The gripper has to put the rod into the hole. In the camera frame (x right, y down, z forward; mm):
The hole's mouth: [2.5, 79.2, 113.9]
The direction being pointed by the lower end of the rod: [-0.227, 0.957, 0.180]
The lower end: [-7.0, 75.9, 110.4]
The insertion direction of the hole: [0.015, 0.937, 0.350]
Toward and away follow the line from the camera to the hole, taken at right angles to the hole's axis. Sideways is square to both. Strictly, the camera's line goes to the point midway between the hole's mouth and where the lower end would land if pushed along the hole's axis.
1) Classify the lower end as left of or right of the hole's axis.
left
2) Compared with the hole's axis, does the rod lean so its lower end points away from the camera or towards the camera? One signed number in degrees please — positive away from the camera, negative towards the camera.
-9.2
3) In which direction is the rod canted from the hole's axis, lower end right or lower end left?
left
